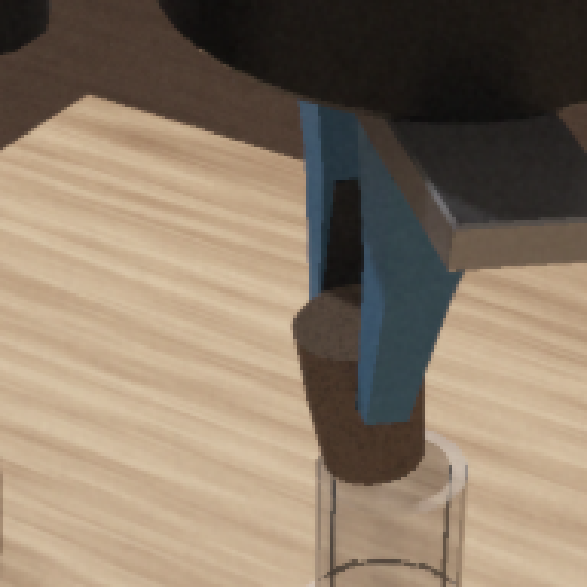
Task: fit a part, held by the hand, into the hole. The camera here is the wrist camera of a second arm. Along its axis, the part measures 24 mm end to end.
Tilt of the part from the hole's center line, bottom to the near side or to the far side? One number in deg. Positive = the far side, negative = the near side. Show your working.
If it were straight, the part would be seen about 53° from end-on
It's seen about 51° from end-on
Its rear end leans 53 - 51 = 2° to the near side, so its bottom points to the far side
=> +2
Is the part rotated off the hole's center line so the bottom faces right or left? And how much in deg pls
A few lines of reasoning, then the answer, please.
Bottom at (373, 452)
20 mm back along its center line: (359, 342)
If it were straight, that would be at (376, 338)
The difference has a component of 17.1 px left
At about 7.12 px/mm, that's 17.1 / 7.12 = 2.4 mm
Its rear end leans asin(2.4 / 20) = 7° that way, so its bottom points right
=> Right, 7°
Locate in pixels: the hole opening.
(392, 468)
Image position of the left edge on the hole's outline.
(331, 466)
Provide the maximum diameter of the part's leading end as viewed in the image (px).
102 px
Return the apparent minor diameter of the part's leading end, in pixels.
64 px
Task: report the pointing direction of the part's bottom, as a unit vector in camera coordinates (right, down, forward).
[0.09, 0.79, 0.60]
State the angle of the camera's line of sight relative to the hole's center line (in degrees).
53°
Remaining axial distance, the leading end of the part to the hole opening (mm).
3.4 mm
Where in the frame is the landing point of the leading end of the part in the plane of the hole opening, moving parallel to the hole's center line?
(372, 471)
